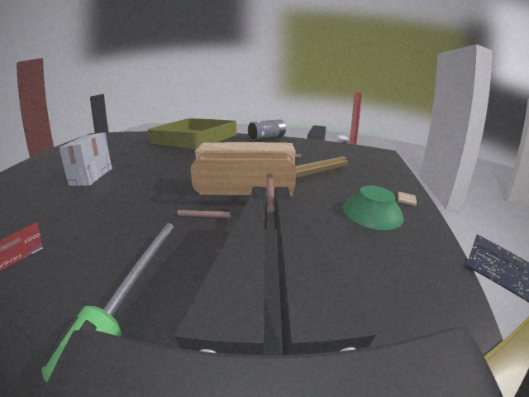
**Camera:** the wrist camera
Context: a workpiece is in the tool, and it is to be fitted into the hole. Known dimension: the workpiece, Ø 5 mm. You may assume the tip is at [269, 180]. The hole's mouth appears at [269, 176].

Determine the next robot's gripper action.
It's lined up and straight, so push it straight in.
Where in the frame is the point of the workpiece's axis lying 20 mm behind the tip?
[270, 192]
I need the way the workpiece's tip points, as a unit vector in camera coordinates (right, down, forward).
[0.01, -0.46, 0.89]
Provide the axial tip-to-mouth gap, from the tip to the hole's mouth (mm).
9.1
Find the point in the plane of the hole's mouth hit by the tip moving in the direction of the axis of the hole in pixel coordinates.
[269, 176]
